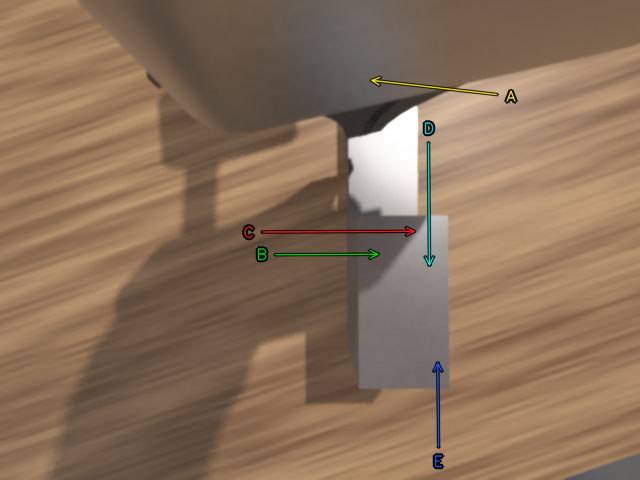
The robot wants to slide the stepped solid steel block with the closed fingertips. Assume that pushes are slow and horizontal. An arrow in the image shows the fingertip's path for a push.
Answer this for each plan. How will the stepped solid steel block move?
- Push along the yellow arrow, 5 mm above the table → It slides, and turns counterclockwise by about 15° (seen from above).
